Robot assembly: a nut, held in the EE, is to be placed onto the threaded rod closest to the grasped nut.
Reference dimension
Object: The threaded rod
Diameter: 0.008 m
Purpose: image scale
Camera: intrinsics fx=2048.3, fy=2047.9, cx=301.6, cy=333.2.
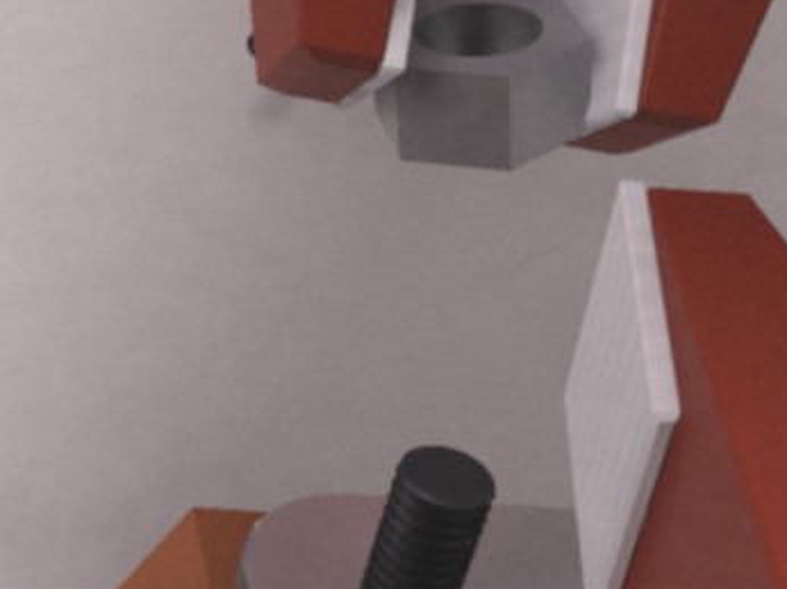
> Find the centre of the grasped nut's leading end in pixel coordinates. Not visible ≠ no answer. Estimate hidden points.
(481, 123)
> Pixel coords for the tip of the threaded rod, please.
(448, 474)
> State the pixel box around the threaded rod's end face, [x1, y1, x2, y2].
[400, 443, 495, 505]
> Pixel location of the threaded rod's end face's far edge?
(456, 447)
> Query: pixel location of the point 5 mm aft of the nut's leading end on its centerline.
(479, 54)
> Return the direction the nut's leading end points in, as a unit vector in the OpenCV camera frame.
[0.07, 0.84, 0.54]
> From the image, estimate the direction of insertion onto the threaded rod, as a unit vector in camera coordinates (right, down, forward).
[-0.22, 0.82, 0.53]
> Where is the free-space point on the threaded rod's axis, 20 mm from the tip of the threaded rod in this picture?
(520, 256)
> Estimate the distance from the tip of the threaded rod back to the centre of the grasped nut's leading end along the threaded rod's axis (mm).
31.8
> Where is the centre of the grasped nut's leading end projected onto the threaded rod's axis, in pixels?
(568, 111)
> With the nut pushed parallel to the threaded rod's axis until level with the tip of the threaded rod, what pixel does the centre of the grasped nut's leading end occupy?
(366, 495)
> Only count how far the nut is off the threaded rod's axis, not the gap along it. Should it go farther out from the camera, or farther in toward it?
Farther out from the camera, 6.1 mm.
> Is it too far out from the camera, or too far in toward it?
Too far in toward the camera, 6.1 mm.
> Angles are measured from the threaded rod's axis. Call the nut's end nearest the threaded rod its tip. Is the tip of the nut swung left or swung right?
It's swung right.
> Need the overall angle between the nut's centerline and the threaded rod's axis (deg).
17
